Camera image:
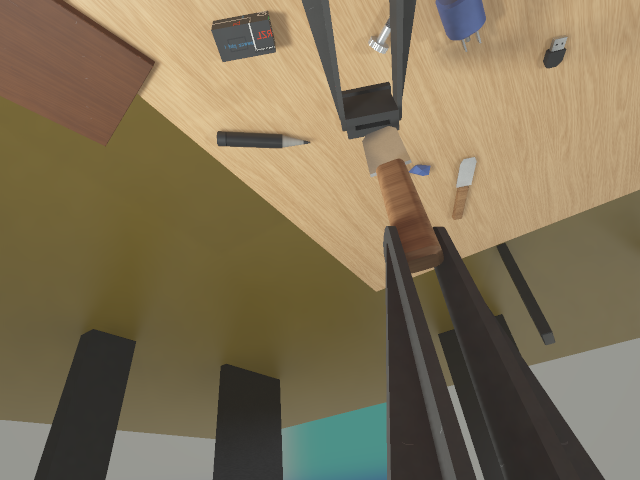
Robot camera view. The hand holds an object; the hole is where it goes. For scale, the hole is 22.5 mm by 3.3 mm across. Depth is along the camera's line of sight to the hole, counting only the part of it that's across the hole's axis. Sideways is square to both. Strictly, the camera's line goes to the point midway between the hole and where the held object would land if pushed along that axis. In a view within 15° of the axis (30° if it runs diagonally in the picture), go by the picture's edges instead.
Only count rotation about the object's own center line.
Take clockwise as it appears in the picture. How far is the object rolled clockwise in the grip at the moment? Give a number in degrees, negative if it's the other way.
-24
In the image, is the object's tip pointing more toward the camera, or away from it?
away
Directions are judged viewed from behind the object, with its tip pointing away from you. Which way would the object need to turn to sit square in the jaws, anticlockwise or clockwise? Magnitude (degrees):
clockwise, 24°
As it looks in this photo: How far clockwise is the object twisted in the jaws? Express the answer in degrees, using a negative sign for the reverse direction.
-24
